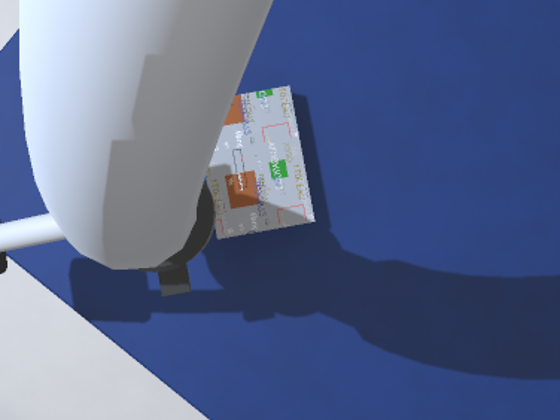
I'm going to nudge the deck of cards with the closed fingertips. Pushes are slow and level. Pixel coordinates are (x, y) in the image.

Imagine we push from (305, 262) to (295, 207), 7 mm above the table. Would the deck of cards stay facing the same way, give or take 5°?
No
